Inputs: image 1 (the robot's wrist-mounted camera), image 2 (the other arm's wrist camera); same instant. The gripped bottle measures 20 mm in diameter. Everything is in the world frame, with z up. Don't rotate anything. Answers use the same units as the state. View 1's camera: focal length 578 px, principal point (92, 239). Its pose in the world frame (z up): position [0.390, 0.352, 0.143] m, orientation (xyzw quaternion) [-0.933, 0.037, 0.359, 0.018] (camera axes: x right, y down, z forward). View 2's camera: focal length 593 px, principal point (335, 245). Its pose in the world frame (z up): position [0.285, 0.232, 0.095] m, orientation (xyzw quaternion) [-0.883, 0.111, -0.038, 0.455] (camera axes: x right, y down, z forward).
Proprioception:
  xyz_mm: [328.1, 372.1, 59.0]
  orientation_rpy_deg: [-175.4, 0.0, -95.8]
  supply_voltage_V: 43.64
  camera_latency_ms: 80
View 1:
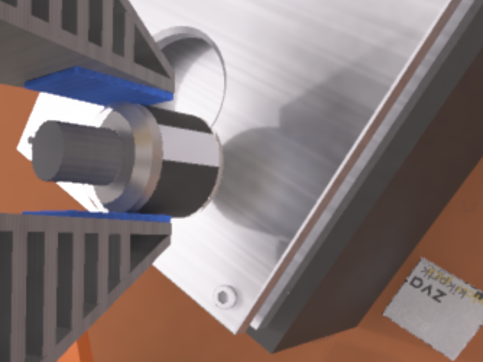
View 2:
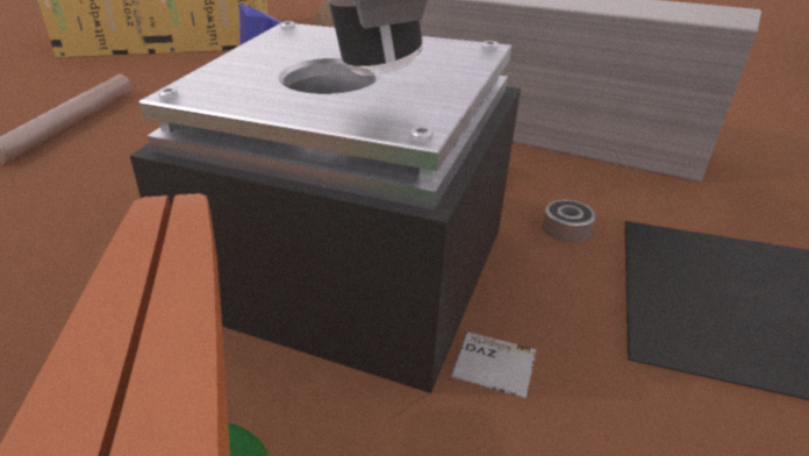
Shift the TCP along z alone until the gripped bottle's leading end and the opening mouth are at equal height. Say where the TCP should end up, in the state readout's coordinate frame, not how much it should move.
[328.1, 372.1, 50.3]
